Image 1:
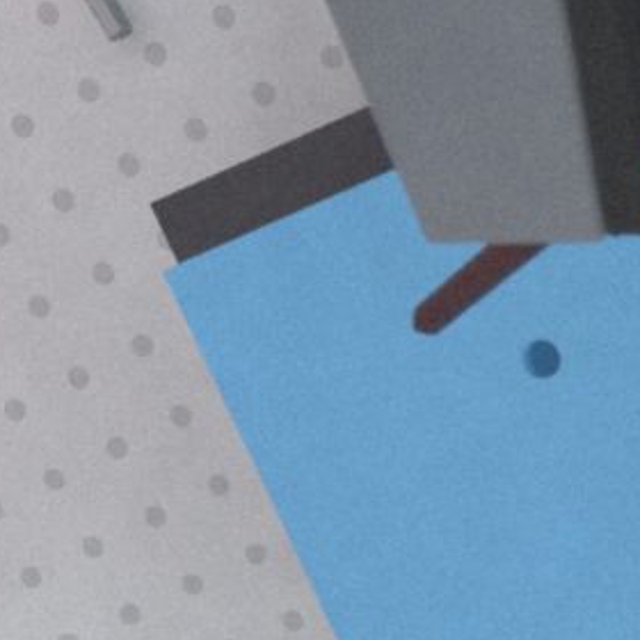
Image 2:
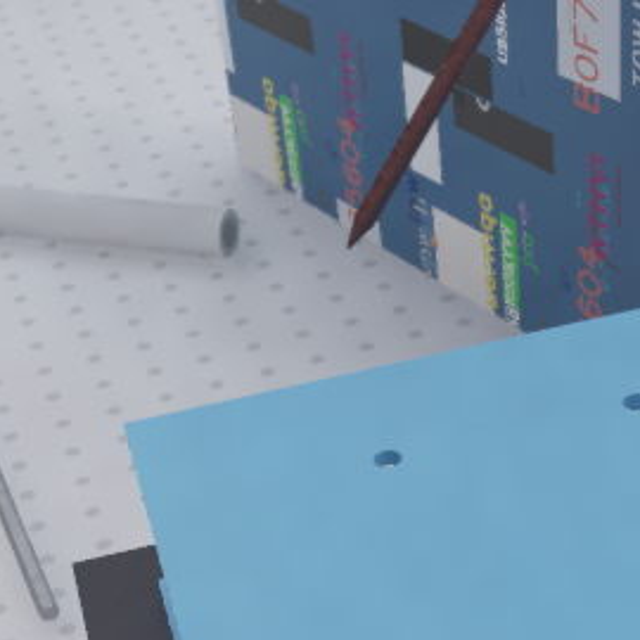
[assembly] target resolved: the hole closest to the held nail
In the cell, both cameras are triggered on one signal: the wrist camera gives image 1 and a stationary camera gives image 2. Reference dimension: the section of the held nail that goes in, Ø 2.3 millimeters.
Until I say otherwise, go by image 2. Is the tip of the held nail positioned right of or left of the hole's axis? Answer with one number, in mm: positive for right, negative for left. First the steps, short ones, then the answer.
Tip at (347, 248), hole at (387, 458)
Gap along the axis ≈ 23.5 mm
Pushed straight in, it lands at (369, 438)
Its miss has a component of 15.5 px left
Scale that way ≈ 9.05 px/mm
Offset = 15.5 / 9.05 = 1.7 mm
So: -1.7
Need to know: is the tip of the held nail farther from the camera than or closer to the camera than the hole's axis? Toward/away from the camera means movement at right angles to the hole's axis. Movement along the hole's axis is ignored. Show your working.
Image 2: tip at (347, 248), hole at (387, 458)
Image 1: tip at (415, 329), hole at (541, 359)
Let g be the gap along the axis, d the offset away from image 2's camera, and s the offset to the right in image 2
s ≈ -1.7 mm
In image 2 it looks 21.7 mm out along the axis: 0.82 g + 0.57 d = 21.7
In image 1 it looks -4.5 mm across the axis (down is positive): -0.99 d + 0.11 s = -4.5
Solving: g = 23.4 mm, d = 4.4 mm
So: Farther
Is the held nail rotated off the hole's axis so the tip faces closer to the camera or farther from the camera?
Closer
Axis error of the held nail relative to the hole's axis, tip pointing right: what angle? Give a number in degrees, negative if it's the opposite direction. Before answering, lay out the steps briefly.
Tip at (347, 248)
20 mm back along its center line: (449, 73)
If it were straight, that would be at (326, 59)
The difference has a component of 122.9 px right
At about 10.38 px/mm, that's 122.9 / 10.38 = 11.8 mm
Its back end leans asin(11.8 / 20) = 36° that way, so its tip points left
So: -36
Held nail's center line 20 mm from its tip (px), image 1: (504, 255)
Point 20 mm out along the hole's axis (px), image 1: (469, 382)
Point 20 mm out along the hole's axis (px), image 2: (370, 298)
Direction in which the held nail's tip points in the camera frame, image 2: [-0.50, 0.75, 0.44]
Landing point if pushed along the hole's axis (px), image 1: (509, 310)
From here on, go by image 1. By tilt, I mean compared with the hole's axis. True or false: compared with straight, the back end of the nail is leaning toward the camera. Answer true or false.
true
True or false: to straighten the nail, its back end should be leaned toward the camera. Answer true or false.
false
